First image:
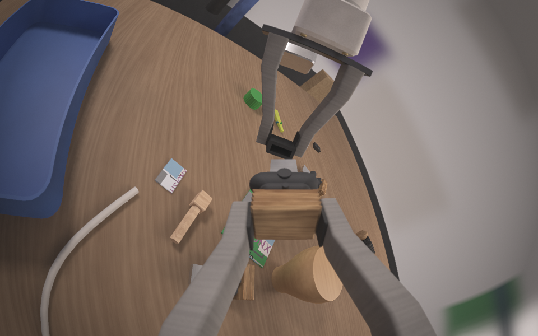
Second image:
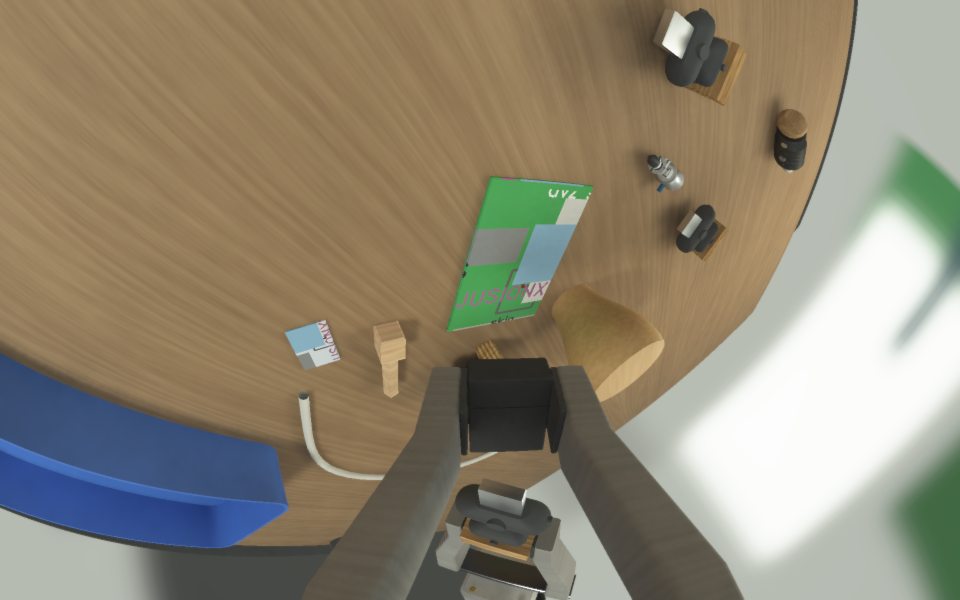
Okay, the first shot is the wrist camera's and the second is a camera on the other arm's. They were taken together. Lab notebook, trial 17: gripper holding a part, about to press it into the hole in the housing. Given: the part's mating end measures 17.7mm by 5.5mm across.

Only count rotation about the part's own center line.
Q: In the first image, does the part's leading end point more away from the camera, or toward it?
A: away
